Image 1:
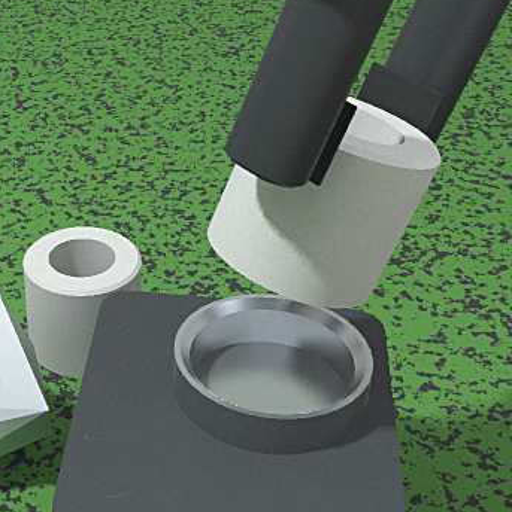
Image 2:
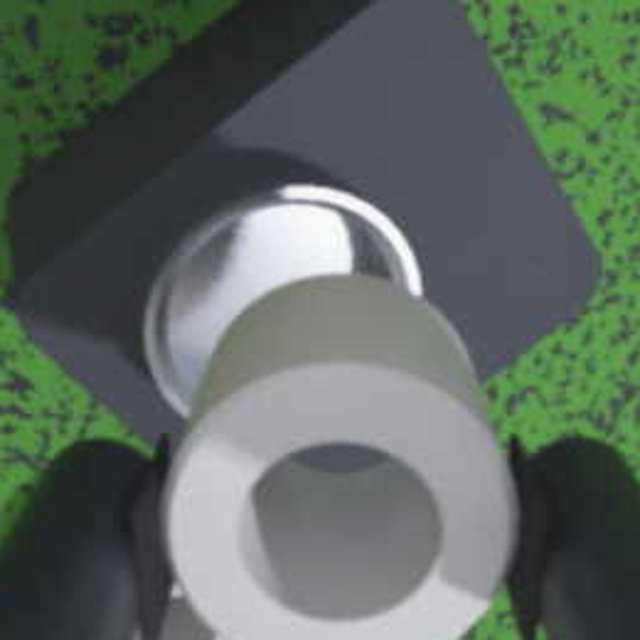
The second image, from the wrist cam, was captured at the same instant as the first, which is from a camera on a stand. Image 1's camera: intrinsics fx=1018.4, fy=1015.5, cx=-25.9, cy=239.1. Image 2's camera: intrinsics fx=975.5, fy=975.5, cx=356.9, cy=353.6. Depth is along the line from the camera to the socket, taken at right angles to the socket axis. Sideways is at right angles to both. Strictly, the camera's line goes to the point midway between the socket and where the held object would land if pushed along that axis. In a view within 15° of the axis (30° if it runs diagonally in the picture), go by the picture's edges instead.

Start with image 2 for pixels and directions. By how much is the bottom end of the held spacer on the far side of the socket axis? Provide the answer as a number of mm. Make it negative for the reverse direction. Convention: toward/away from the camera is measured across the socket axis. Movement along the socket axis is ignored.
-1.4
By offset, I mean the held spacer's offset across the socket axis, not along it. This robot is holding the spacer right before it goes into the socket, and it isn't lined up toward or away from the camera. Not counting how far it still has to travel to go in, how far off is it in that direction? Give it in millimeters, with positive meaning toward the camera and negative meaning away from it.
+1.4 mm
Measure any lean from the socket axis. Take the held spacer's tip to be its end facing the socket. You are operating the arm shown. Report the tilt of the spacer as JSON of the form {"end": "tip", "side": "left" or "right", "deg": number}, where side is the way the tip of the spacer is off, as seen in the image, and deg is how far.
{"end": "tip", "side": "right", "deg": 12}
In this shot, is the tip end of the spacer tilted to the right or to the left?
It's tilted to the right.
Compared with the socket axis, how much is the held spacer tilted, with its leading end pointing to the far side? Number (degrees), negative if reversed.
+17
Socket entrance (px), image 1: (271, 351)
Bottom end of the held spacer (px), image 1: (287, 259)
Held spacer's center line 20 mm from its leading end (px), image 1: (330, 170)
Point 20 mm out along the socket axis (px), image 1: (279, 275)
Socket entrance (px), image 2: (288, 324)
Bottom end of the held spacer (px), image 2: (339, 404)
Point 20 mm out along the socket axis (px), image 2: (331, 395)
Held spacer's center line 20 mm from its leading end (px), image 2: (339, 482)
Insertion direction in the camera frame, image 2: [-0.33, -0.47, 0.82]
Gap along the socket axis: 24.4 mm
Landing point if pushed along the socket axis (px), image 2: (286, 315)
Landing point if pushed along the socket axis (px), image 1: (277, 353)
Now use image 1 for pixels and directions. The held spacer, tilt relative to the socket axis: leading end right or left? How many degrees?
Left, 17°
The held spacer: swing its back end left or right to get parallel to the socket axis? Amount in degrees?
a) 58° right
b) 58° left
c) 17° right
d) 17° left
d
